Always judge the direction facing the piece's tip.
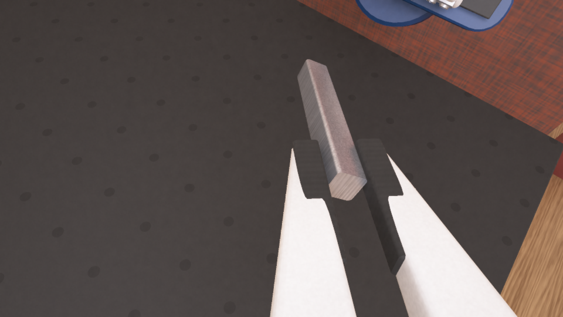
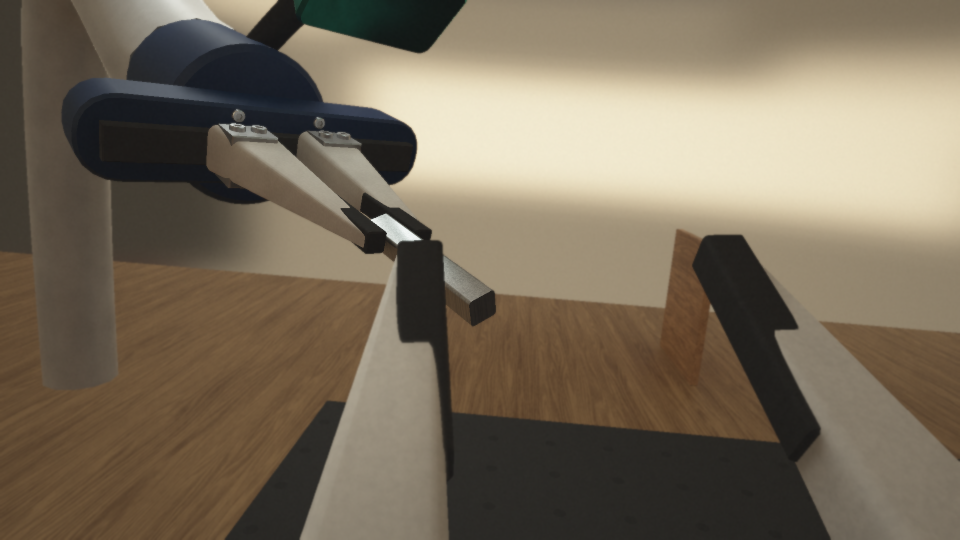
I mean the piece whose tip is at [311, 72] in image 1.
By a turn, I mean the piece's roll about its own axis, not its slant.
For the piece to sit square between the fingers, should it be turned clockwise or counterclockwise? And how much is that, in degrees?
Clockwise, 22 degrees
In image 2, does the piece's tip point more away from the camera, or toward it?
Toward
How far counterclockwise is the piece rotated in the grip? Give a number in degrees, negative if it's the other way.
22
